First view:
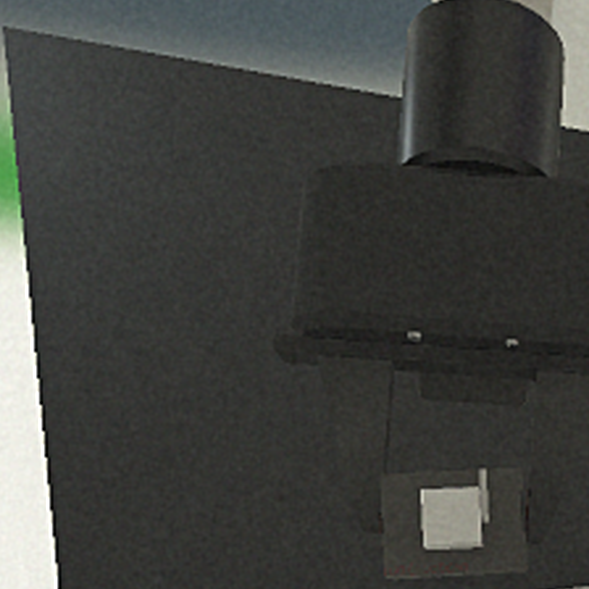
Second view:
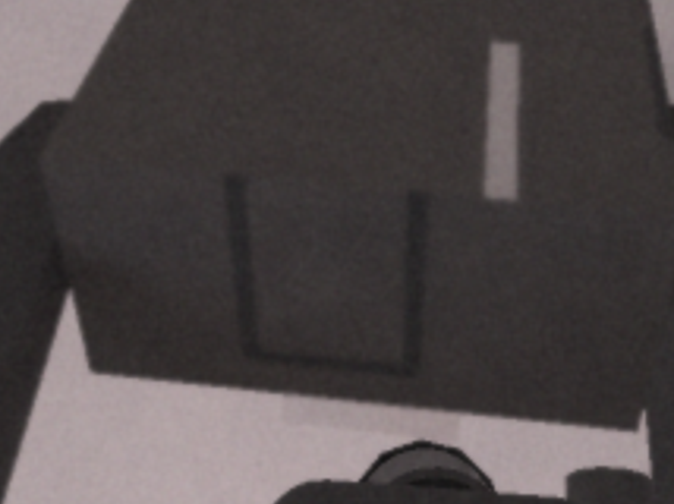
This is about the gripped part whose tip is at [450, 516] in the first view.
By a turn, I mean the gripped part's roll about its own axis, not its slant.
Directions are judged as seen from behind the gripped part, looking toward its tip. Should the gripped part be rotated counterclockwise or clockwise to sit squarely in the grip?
Counterclockwise
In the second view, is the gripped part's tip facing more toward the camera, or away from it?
Away
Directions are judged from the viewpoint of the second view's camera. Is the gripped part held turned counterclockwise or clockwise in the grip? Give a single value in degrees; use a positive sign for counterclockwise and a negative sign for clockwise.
-6.7
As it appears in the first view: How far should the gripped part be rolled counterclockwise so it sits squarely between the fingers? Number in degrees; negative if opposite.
-6.7
